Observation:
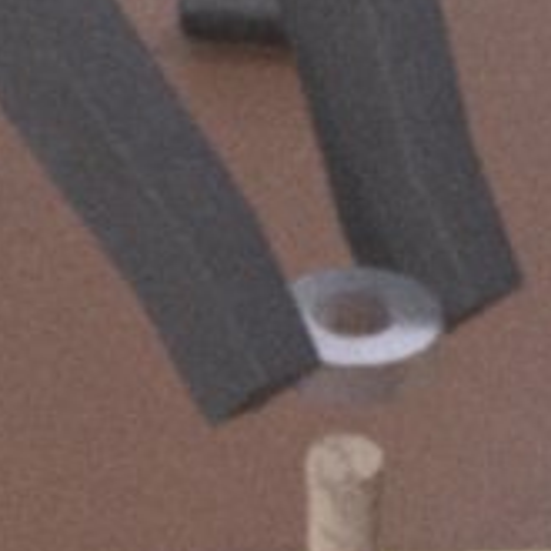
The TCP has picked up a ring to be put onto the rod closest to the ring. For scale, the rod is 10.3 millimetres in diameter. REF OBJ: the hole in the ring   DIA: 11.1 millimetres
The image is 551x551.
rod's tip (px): (344, 458)
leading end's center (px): (354, 357)
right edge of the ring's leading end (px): (439, 358)
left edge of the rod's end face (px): (307, 457)
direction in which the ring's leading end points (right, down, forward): [0.07, 0.78, 0.62]
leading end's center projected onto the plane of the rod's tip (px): (354, 446)
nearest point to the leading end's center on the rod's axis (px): (344, 368)
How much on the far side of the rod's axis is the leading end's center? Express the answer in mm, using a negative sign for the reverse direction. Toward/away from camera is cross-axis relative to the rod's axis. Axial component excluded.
+3
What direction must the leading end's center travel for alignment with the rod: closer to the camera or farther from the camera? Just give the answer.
closer
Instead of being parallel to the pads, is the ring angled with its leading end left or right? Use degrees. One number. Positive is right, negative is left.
0.0
